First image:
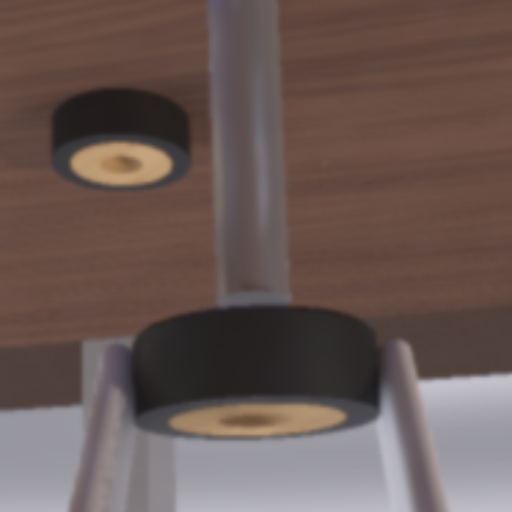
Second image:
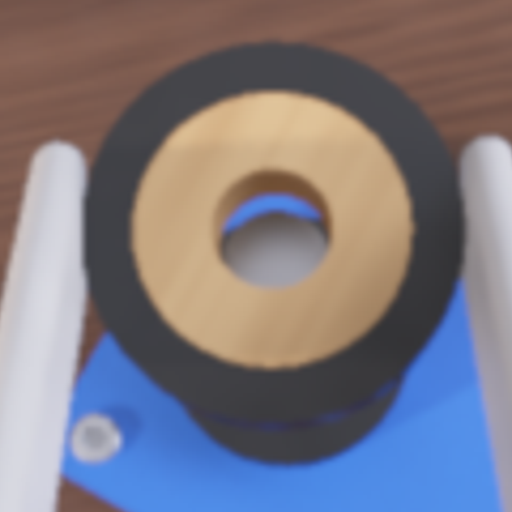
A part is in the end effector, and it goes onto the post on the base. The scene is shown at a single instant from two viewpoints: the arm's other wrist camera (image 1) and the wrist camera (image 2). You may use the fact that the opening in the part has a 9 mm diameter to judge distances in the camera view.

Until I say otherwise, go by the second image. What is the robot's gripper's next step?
It's lined up and straight, so slide it straight on.
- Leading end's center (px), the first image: (254,337)
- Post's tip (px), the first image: (253,301)
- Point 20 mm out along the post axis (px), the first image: (259,470)
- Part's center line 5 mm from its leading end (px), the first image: (255,378)
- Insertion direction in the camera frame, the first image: [-0.03, -0.98, 0.17]
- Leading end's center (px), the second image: (275,251)
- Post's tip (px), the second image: (276,260)
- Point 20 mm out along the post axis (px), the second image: (269,211)
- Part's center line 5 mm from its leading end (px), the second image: (273,240)
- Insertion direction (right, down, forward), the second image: [0.04, 0.17, 0.98]
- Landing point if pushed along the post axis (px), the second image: (276,260)
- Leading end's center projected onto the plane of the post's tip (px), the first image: (253,301)
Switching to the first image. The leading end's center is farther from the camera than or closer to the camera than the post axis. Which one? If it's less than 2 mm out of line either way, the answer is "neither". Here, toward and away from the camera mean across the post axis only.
neither
